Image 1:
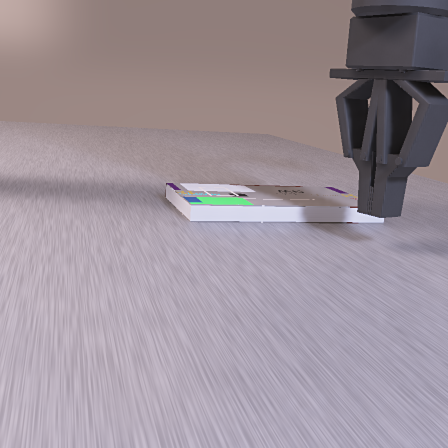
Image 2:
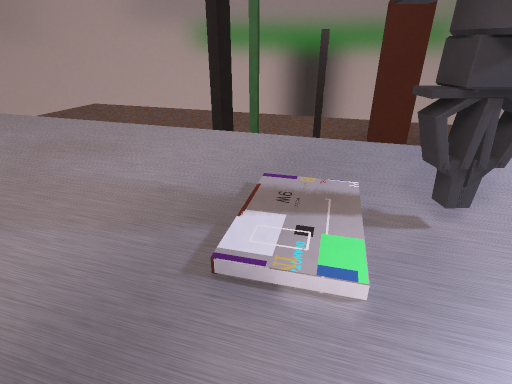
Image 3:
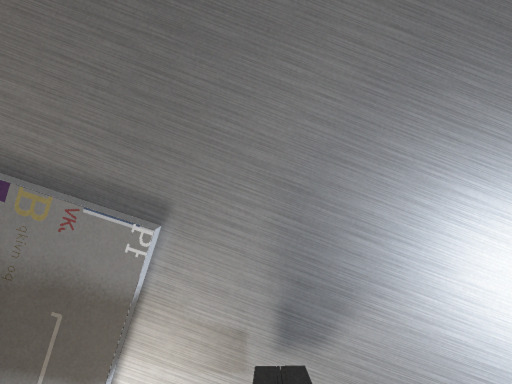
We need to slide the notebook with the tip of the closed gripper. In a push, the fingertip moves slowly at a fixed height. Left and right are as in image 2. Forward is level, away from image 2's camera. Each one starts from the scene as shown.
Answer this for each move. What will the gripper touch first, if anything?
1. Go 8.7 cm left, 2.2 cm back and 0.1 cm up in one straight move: Nothing
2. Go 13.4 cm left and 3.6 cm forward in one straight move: Nothing
